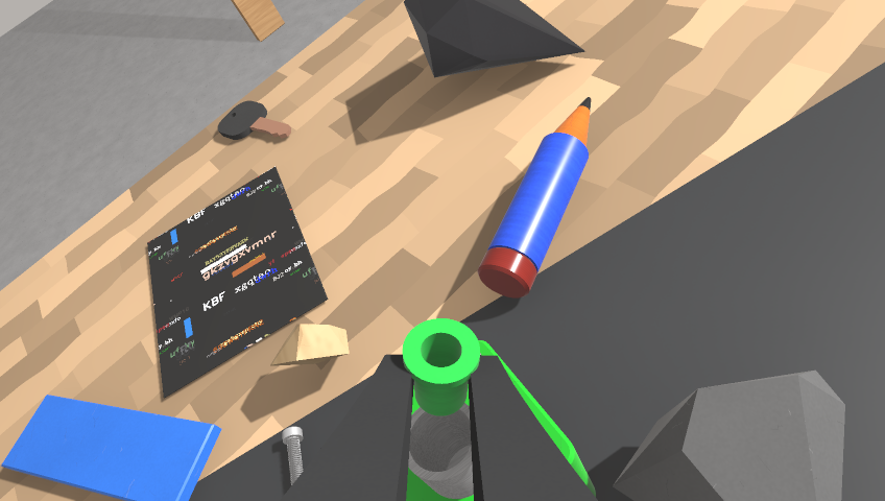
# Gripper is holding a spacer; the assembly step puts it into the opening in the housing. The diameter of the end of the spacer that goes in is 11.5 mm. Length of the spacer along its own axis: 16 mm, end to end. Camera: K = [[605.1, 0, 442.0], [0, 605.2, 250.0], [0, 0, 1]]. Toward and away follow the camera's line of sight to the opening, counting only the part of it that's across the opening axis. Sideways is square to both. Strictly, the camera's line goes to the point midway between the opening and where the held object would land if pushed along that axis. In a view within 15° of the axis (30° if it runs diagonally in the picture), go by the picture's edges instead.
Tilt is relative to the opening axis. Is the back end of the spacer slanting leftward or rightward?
It slants rightward.

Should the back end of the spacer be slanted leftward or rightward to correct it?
It should be slanted leftward.

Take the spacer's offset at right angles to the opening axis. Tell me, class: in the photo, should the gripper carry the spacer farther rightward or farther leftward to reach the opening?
It should carry it farther leftward.

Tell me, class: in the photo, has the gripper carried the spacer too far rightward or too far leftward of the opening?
It has carried it too far rightward.

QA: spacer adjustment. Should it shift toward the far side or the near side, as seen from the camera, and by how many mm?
Near side, 6.7 mm
